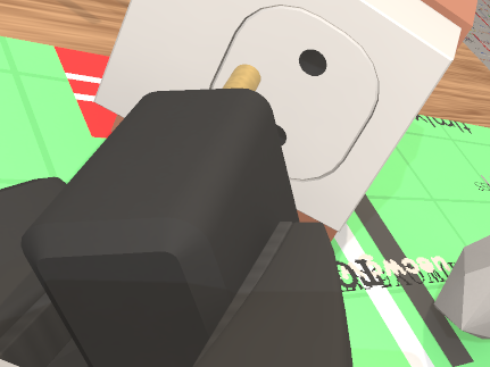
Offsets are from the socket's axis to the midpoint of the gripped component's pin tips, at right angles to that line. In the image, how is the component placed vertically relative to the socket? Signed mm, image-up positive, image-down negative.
+2.3 mm

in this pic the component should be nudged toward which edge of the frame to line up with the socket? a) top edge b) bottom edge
b

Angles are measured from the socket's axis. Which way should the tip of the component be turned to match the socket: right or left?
Right

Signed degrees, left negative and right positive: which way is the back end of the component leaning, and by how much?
+5°

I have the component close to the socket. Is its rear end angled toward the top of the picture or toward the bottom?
Bottom

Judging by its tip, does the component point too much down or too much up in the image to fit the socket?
up

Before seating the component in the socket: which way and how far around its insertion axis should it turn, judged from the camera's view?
clockwise 35°

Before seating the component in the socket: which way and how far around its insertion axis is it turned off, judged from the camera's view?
counterclockwise 35°
